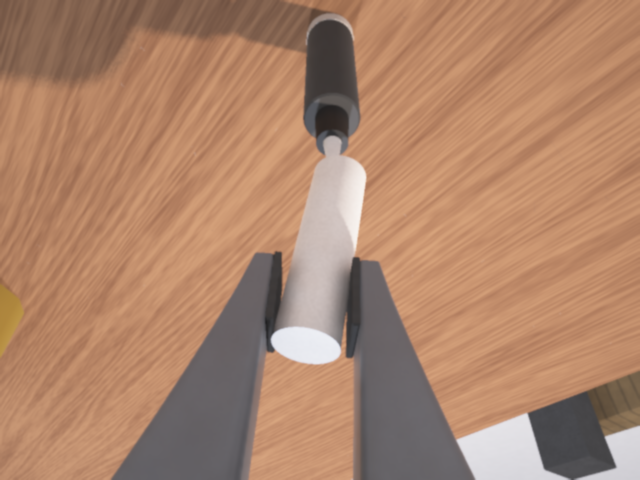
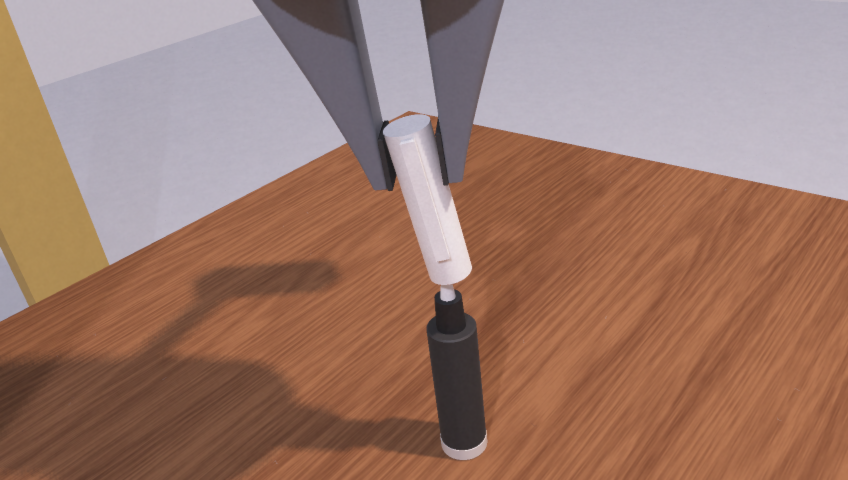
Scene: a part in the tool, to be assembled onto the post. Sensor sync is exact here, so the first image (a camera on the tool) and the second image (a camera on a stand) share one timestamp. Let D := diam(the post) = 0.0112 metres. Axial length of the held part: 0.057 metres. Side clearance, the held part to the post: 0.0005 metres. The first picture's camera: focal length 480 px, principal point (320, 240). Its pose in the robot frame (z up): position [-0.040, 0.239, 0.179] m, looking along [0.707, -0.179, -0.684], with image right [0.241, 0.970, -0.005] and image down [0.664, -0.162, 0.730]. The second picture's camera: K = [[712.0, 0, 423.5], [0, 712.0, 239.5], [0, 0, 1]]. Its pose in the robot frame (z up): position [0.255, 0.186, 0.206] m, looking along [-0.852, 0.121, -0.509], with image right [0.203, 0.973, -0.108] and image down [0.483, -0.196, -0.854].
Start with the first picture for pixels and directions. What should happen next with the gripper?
Tilt the part's tail end 8.9° right, pivoting on its leading end. Move the part 2.0 mm left and 2.6 mm to the near side. Then push it straight on.
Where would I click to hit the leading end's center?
(340, 175)
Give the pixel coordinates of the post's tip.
(332, 161)
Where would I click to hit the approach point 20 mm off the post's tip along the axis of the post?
(333, 207)
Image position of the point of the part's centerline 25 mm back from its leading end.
(327, 237)
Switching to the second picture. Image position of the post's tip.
(445, 276)
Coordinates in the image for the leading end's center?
(450, 272)
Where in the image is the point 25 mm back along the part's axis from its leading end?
(432, 212)
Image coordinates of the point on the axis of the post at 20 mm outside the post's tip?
(440, 228)
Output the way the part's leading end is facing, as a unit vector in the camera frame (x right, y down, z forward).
[0.26, 0.82, 0.51]
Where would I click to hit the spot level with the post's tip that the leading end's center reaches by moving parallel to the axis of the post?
(451, 280)
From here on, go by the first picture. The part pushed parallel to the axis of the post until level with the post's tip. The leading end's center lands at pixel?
(339, 167)
